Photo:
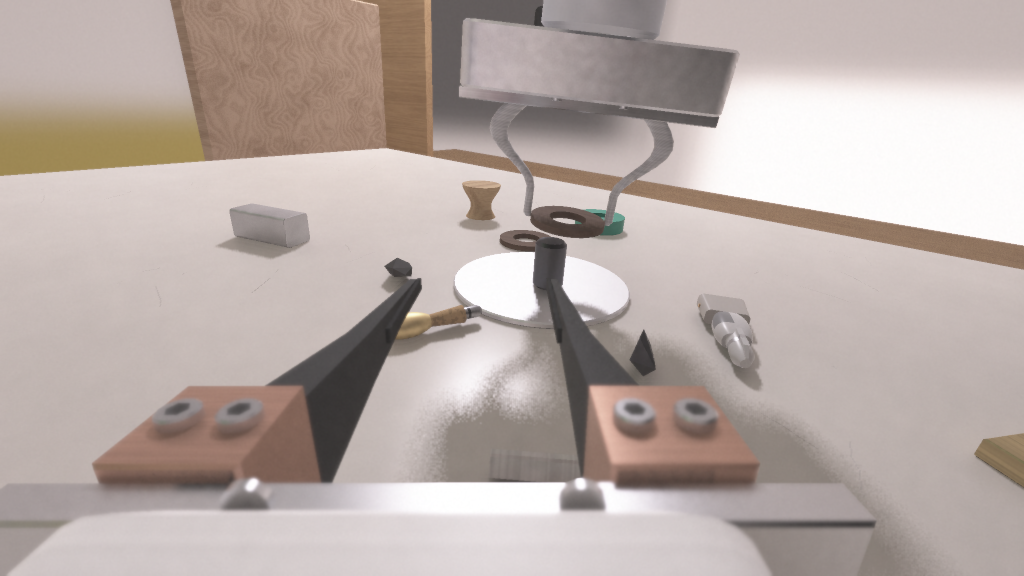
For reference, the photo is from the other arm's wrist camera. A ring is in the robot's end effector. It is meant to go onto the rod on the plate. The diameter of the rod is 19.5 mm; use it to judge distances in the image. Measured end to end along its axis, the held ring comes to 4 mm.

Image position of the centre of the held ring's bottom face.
(566, 224)

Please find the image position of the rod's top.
(551, 240)

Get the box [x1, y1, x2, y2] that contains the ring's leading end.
[530, 212, 603, 238]

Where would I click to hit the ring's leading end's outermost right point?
(603, 229)

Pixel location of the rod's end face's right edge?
(564, 241)

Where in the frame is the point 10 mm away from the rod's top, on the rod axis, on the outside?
(553, 224)

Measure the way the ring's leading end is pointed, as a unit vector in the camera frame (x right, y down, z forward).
[-0.11, 0.88, 0.46]

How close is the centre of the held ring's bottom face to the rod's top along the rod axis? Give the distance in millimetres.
11 mm

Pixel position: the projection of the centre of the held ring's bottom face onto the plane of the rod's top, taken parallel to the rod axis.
(564, 241)

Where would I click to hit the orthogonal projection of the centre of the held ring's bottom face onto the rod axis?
(553, 223)

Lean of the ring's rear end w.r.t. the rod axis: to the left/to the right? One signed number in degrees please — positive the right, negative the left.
3

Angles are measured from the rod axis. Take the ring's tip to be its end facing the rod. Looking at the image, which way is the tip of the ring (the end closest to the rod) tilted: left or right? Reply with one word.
left

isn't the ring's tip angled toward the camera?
no

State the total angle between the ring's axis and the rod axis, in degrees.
5°
